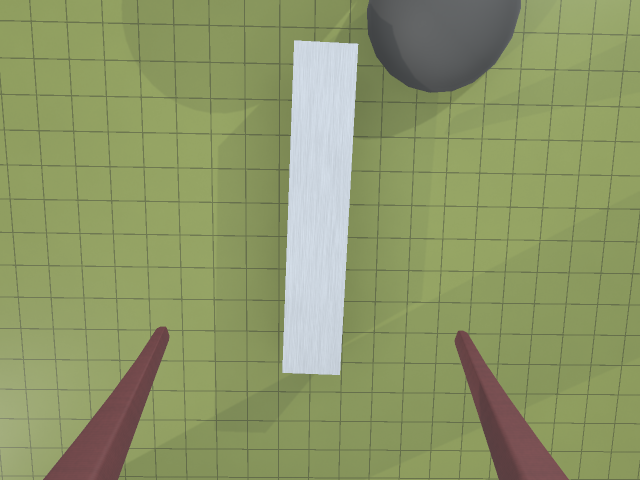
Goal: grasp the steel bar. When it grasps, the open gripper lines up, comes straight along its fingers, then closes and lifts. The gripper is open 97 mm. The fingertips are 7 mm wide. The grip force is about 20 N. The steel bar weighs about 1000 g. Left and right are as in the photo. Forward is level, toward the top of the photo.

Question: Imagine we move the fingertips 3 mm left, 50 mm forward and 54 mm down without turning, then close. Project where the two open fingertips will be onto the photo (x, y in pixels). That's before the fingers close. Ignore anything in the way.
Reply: (201, 183) and (410, 188)

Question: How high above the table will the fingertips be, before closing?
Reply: 25 mm

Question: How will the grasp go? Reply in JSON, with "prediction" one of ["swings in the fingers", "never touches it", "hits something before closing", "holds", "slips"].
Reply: {"prediction": "holds"}
